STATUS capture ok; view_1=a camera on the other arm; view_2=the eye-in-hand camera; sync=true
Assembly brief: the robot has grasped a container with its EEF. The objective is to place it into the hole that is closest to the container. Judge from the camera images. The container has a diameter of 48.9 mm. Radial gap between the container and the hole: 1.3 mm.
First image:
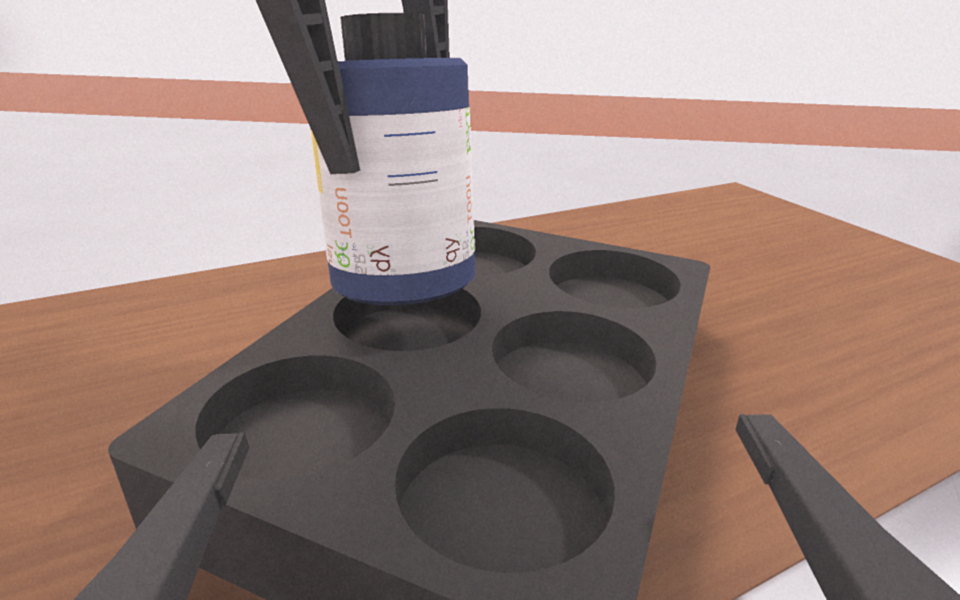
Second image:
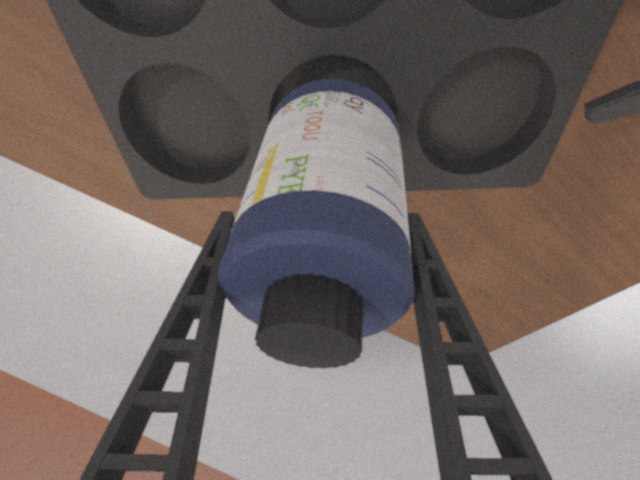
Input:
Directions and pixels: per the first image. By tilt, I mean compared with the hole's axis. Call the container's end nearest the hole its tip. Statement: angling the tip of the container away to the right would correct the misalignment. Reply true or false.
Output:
false

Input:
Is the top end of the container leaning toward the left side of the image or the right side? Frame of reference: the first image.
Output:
Left side

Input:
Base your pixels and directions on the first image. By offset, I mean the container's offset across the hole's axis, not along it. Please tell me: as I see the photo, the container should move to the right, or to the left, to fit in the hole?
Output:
To the right

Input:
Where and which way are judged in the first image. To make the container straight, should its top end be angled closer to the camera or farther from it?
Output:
It should be angled closer to the camera.
